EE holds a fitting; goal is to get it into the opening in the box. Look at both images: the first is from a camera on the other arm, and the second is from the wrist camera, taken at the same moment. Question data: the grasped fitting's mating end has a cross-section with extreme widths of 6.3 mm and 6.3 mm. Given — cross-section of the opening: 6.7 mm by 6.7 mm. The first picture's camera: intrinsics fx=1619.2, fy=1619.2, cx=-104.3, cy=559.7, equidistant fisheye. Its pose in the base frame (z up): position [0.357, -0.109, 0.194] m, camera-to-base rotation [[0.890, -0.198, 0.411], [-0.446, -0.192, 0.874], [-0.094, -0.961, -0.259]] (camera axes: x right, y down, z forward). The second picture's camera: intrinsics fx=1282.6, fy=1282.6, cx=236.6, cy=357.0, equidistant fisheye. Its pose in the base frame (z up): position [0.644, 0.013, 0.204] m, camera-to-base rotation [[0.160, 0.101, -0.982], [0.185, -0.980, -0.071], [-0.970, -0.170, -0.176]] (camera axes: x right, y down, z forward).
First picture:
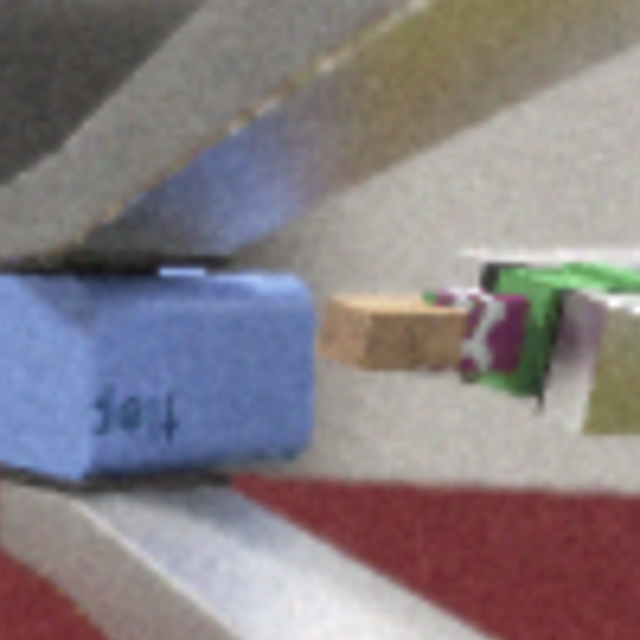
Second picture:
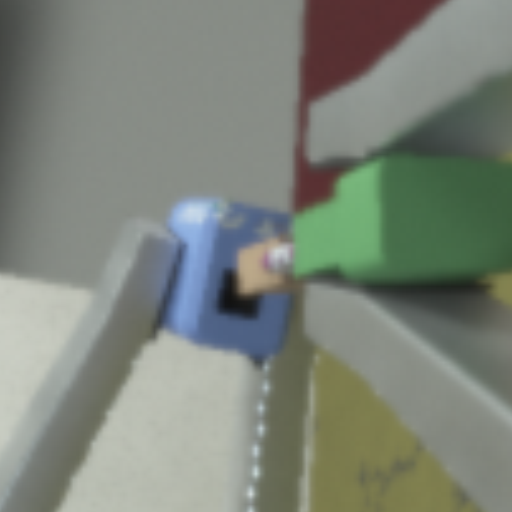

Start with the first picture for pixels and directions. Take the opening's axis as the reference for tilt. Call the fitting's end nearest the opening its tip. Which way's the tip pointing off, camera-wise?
Toward the camera.
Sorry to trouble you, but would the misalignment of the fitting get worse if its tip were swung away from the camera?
No
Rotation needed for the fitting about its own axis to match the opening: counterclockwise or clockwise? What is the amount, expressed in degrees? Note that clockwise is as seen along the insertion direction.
Hard to tell from this view: probably between 21° clockwise and 8° counterclockwise. A closer look or another angle would help.
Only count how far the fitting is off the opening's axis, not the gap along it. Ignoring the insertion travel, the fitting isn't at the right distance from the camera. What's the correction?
Bring it closer to the camera.
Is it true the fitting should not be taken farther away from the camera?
Yes
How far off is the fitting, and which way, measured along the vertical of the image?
2.1 mm toward the top
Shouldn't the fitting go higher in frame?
No
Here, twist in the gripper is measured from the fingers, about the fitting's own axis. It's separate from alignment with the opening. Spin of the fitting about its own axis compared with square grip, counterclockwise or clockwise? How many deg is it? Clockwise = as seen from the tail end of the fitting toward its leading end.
Unclear from this view: somewhere between 7° clockwise and 22° counterclockwise. A closer look or another angle would help.
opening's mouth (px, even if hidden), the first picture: (263, 356)
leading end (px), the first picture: (343, 333)
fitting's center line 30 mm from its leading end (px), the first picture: (504, 333)
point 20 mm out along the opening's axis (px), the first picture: (414, 352)
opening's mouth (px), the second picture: (240, 294)
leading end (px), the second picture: (259, 273)
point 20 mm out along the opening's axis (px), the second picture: (279, 305)
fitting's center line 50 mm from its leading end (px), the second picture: (416, 226)
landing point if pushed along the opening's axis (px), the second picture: (234, 268)
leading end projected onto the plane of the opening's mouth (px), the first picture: (239, 335)
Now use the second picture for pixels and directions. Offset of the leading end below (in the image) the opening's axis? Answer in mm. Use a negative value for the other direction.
-3.7
